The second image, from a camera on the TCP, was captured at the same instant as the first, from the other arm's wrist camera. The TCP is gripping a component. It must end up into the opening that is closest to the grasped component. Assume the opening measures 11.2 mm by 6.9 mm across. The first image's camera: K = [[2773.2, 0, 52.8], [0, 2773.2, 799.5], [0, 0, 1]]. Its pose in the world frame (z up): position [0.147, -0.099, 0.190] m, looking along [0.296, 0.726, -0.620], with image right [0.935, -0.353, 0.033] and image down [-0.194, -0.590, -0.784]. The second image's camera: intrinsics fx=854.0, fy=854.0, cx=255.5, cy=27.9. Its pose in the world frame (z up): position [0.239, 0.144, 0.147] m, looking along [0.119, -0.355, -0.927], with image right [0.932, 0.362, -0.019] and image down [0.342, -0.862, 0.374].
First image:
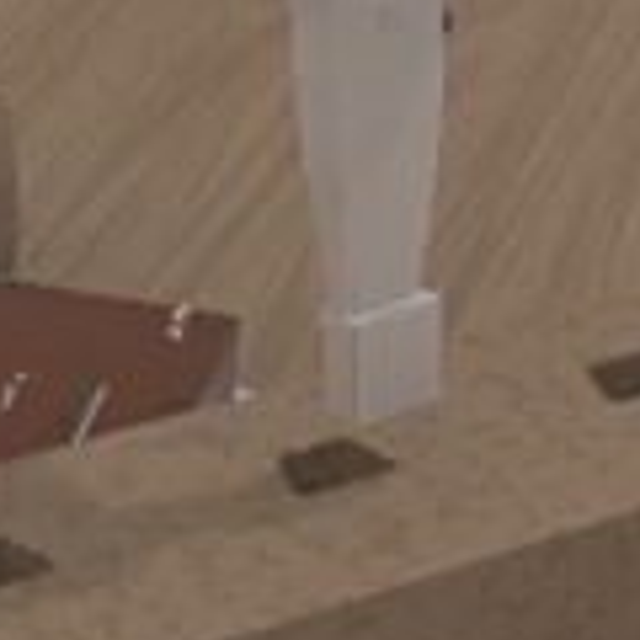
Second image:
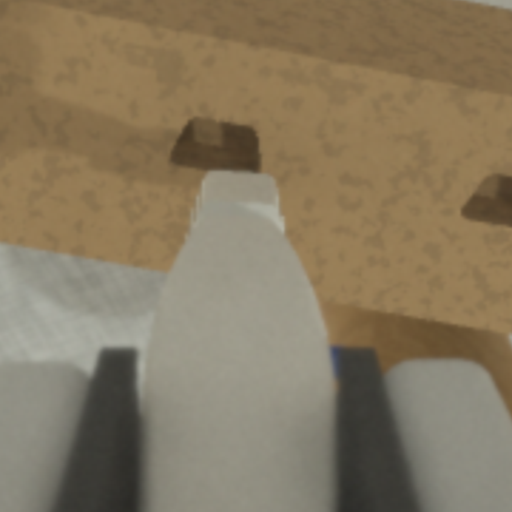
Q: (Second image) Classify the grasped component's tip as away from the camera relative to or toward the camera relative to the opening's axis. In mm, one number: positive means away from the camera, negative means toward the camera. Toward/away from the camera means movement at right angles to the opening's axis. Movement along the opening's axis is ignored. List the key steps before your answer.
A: The second image: leading end at [238, 197], opening at [218, 147]
The first image: leading end at [377, 404], opening at [330, 464]
Let g be the gap along the axis, d the offset away from the second image's camera, and s the offset to the right in the second image
s ≈ 2.8 mm
In the second image it looks 5.2 mm out along the axis: 0.5 g + 0.86 d - 0.02 s = 5.2
In the first image it looks 5.7 mm out along the axis: 0.86 g - 0.37 d + 0.36 s = 5.7
Solving: g = 6.5 mm, d = 2.4 mm
So: 2.4
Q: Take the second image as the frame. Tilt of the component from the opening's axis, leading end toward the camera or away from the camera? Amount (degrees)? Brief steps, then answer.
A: If it were straight, the component would be seen about 33° from end-on
It's seen about 21° from end-on
Its rear end leans 33 - 21 = 12° toward the camera, so its leading end points away from the camera
So: away, 12 degrees
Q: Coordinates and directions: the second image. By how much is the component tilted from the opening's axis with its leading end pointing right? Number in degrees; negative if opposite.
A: -1
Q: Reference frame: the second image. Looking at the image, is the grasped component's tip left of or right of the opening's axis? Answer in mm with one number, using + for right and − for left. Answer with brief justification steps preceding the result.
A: Leading end at [238, 197], opening at [218, 147]
Gap along the axis ≈ 6.5 mm
Pushed straight in, it lands at [240, 167]
Its miss has a component of 23.4 px right
Scale that way ≈ 8.41 px/mm
Offset = 23.4 / 8.41 = 2.8 mm
So: 2.8
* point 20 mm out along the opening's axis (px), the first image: [352, 265]
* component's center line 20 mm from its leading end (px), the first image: [372, 185]
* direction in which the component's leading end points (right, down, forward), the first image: [0.08, 0.88, 0.47]
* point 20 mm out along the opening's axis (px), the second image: [206, 252]
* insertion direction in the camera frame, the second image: [0.02, -0.37, 0.93]
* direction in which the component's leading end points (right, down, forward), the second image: [-0.02, -0.18, 0.98]
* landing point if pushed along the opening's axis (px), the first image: [370, 466]
